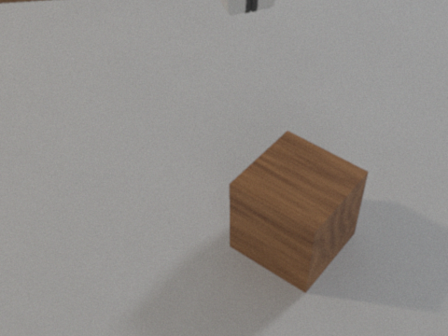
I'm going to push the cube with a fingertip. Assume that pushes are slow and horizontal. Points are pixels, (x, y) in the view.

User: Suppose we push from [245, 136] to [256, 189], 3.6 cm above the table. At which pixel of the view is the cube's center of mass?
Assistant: [296, 210]

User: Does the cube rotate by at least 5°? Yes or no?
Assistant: Yes
